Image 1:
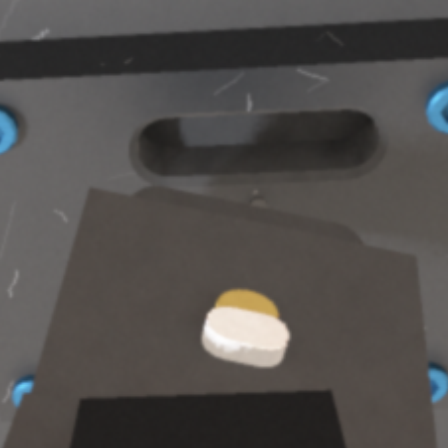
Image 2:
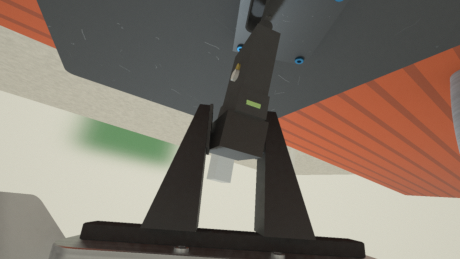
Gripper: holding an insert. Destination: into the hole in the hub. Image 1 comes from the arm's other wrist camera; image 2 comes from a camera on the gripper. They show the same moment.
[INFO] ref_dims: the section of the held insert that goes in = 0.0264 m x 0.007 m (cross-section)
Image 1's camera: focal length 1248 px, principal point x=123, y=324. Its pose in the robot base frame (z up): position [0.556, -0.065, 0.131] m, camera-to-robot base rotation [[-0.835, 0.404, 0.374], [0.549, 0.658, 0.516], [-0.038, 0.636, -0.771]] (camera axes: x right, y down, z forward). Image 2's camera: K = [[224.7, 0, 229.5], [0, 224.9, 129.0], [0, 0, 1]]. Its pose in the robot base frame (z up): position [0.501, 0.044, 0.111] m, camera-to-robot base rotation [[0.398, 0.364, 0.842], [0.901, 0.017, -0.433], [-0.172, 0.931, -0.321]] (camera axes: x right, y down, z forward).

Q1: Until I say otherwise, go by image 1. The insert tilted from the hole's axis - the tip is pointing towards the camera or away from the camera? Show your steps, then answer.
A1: If it were straight, the insert would be seen about 35° from end-on
It's seen about 33° from end-on
Its back end leans 35 - 33 = 2° towards the camera, so its tip points away from the camera
Final answer: Away

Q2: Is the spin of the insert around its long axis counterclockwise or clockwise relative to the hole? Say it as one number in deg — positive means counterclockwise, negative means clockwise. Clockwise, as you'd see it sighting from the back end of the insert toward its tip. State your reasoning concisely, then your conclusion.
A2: Across its tip, its midline runs from x=129, y=206 to x=357, y=254
Matched to the hole, that would run from x=127, y=230 to x=362, y=231
So it's rolled about 14° clockwise
Final answer: -14

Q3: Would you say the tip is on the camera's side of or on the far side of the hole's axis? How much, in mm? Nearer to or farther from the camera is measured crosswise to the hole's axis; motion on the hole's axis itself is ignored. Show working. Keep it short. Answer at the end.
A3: Image 1: tip at x=243, y=230, hole at x=257, y=147
Image 2: tip at x=258, y=35, hole at x=256, y=14
Let g be the gap along the axis, d the offset away from image 1's camera, and s the offset to the right in image 1
s ≈ -2.2 mm
In image 1 it looks 8.6 mm out along the axis: 0.52 g + 0.85 d + 0.01 s = 8.6
In image 2 it looks 9.8 mm out along the axis: 0.69 g + 0.01 d - 0.72 s = 9.8
Solving: g = 11.9 mm, d = 2.9 mm
Final answer: 2.9 mm to the far side

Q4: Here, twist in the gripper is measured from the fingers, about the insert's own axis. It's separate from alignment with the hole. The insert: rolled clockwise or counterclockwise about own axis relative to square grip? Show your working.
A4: Across its tip, its midline runs from x=129, y=206 to x=357, y=254
Square in the fingers, that would run from x=127, y=229 to x=362, y=232
So it's rolled about 13° clockwise
Final answer: Clockwise
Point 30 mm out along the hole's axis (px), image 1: x=271, y=316
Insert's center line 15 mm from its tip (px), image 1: x=235, y=313
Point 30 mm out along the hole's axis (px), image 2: x=248, y=59
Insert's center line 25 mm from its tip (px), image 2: x=248, y=75
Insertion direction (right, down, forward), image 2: [0.17, -0.93, 0.32]
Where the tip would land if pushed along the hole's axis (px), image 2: x=260, y=18
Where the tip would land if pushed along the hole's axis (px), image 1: x=239, y=170

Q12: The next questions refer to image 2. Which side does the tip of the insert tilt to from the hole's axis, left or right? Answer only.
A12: Right
